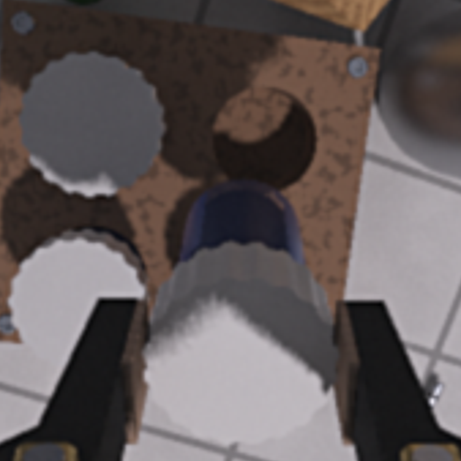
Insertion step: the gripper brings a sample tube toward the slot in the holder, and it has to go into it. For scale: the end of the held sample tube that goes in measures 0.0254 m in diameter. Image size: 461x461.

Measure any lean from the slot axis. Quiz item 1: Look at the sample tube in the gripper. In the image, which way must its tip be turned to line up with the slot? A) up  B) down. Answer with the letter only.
B

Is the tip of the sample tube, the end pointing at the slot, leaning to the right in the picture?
Yes

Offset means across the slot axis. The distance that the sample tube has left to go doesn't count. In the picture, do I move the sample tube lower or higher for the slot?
Move it higher in the picture.

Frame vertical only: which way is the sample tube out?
Toward the bottom

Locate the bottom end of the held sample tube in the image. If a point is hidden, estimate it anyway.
(242, 232)

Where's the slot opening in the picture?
(265, 140)

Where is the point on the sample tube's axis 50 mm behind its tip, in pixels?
(241, 345)

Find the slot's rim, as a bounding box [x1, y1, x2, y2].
[212, 86, 317, 193]

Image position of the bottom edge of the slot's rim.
(265, 193)

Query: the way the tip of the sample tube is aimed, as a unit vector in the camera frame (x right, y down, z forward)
[-0.03, -0.45, 0.89]

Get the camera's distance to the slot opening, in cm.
22.4 cm

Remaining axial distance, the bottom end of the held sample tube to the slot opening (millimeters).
Unclear from nearly end-on: roughly 28 to 51 mm. A look from the side would help.

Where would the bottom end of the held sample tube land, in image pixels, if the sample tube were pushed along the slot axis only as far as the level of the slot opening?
(235, 208)
